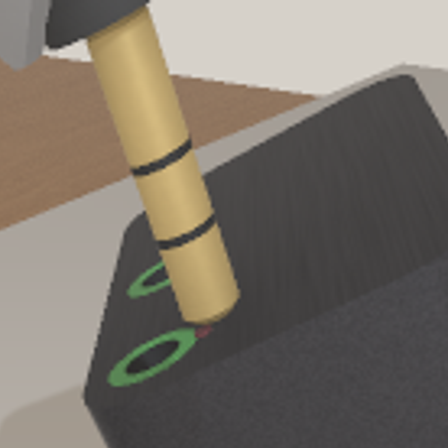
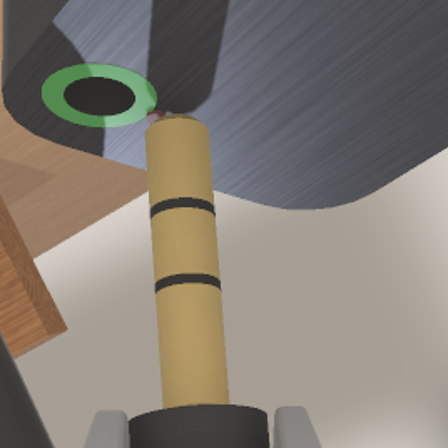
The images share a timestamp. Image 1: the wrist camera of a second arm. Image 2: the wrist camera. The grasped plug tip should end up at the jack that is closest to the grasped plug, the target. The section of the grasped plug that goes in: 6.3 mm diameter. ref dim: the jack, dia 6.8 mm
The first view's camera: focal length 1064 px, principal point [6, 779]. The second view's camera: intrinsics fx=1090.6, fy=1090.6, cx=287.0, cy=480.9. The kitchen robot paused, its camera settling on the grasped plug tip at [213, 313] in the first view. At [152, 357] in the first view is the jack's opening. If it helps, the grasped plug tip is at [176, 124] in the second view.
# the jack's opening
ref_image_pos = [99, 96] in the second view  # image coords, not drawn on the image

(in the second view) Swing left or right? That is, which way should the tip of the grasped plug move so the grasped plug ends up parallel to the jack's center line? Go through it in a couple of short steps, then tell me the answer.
Tip at [176, 124]
30 mm back along its center line: [197, 420]
If it were straight, that would be at [183, 416]
The difference has a component of 15.1 px right
At about 10.66 px/mm, that's 15.1 / 10.66 = 1.4 mm
Its back end leans asin(1.4 / 30) = 3° that way, so its tip points left
So: right
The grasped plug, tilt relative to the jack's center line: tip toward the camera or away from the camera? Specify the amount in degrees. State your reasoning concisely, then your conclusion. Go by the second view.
If it were straight, the grasped plug would be seen about 60° from end-on
It's seen about 63° from end-on
Its back end leans 63 - 60 = 3° away from the camera, so its tip points toward the camera
So: toward, 3 degrees
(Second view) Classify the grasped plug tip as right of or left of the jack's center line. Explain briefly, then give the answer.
Tip at [176, 124], jack at [99, 96]
Gap along the axis ≈ 1.0 mm
Pushed straight in, it lands at [175, 115]
Its miss has a component of 76.1 px right
Scale that way ≈ 10.35 px/mm
Offset = 76.1 / 10.35 = 7.4 mm
So: right
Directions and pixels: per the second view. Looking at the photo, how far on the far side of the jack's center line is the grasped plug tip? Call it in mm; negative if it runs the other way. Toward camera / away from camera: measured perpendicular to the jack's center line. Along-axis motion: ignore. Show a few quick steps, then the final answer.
The second view: tip at [176, 124], jack at [99, 96]
The first view: tip at [213, 313], jack at [152, 357]
Let g be the gap along the axis, d the offset away from the second view's camera, and s the offset to the right in the second view
s ≈ 7.4 mm
In the second view it looks 2.2 mm out along the axis: 0.85 g + 0.52 d - 0.02 s = 2.2
In the first view it looks 0.8 mm out along the axis: 0.95 g - 0.3 d + 0.09 s = 0.8
Solving: g = 1.0 mm, d = 2.8 mm
So: 2.8
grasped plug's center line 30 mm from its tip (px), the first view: [112, 12]
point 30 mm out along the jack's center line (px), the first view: [25, 82]
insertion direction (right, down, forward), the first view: [0.49, 0.69, 0.54]
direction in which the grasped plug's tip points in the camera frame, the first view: [0.43, 0.68, 0.59]
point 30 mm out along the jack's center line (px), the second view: [101, 397]
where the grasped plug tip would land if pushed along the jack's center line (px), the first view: [217, 322]
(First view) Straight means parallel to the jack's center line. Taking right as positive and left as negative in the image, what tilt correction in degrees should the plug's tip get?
4°
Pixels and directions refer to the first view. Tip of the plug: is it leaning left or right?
Left.
